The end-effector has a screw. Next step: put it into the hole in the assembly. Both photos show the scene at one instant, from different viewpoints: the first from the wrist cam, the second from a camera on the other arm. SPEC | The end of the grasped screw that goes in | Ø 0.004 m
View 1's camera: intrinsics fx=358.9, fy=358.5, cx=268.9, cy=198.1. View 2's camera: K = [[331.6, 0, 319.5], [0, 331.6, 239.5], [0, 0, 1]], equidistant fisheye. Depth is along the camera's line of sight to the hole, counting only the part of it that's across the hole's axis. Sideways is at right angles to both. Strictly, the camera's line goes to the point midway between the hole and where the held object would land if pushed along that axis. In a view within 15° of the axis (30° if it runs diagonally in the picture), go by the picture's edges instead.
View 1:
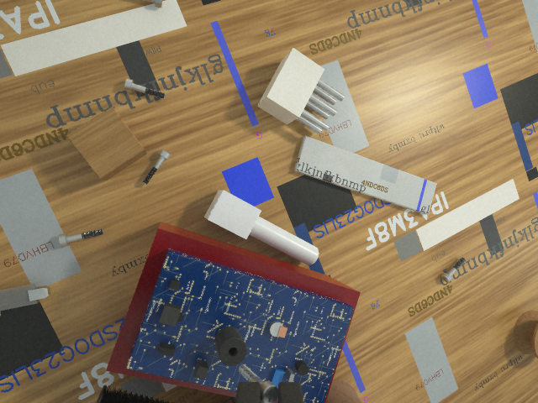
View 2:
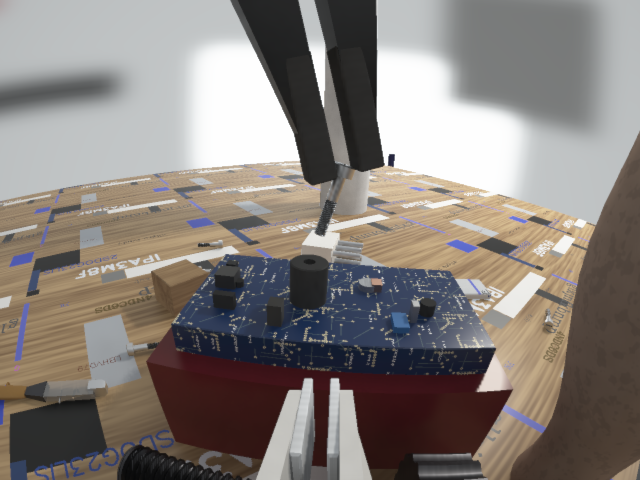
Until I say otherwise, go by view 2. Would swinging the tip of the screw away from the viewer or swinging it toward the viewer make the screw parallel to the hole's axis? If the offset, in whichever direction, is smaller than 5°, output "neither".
neither
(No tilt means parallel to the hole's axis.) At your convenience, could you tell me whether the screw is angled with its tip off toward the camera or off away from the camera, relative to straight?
Toward
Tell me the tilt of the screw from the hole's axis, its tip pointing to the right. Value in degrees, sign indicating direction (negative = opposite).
-16
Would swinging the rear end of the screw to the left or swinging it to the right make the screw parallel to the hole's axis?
Left
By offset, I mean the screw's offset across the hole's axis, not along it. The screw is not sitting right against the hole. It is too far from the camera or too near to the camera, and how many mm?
Too near to the camera, by 2 mm.
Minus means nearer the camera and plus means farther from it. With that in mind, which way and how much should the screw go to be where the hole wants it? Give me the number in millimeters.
+2 mm
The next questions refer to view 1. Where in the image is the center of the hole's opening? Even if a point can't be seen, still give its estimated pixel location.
(233, 351)
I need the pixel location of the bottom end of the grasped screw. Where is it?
(242, 368)
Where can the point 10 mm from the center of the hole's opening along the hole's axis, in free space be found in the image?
(236, 361)
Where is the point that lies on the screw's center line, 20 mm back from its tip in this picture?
(265, 390)
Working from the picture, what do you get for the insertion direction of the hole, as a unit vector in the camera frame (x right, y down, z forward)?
[-0.27, -0.01, 0.96]
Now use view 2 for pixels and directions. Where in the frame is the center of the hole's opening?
(309, 261)
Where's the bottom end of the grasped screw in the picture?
(319, 234)
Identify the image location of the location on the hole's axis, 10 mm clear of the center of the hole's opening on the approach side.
(310, 234)
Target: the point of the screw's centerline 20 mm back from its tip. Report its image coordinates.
(340, 177)
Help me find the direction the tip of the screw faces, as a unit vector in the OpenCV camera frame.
[-0.32, 0.90, 0.28]
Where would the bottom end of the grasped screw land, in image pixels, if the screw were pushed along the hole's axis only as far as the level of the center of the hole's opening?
(317, 264)
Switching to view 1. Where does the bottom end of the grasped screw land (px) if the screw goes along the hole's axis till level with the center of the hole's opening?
(237, 357)
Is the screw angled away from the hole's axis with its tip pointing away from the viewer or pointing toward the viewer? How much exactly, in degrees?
Toward, 7°
